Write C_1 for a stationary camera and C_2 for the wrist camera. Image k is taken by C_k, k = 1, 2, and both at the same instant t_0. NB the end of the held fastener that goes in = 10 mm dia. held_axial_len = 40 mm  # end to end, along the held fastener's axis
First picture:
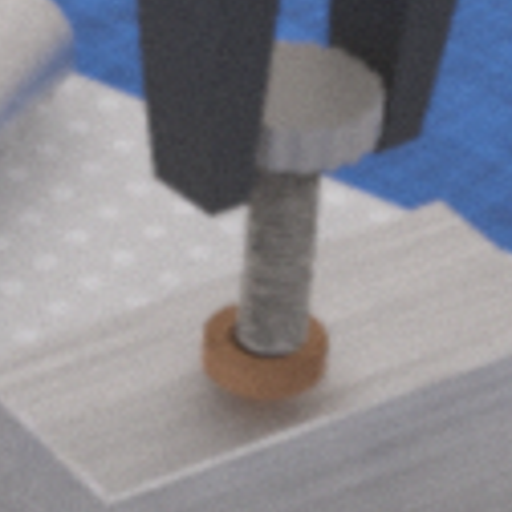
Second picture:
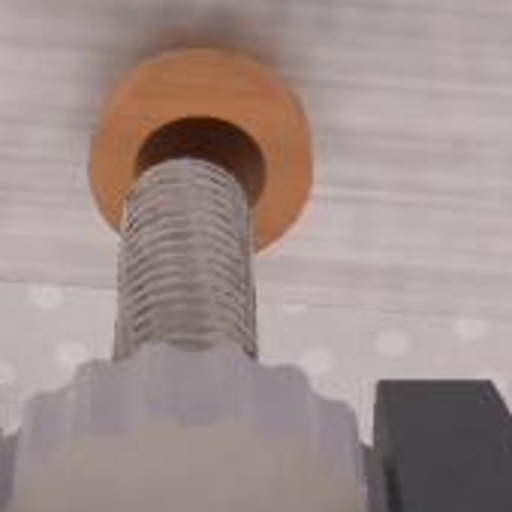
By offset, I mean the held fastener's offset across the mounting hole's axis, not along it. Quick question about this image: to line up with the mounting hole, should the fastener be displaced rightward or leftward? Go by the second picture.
It should be displaced rightward.

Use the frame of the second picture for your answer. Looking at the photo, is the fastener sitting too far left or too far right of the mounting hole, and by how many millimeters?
Too far left, 1.0 mm

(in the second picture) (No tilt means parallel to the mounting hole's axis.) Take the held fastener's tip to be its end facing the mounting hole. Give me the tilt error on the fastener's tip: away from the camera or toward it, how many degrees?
Away from the camera, 2°

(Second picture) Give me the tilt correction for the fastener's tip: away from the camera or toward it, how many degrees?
Toward the camera, 2°

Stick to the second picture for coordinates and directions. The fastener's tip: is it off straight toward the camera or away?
Away, by 2°.

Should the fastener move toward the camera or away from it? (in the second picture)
toward

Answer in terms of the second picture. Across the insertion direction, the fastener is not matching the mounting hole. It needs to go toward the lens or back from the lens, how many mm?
Toward the lens, 2.2 mm.
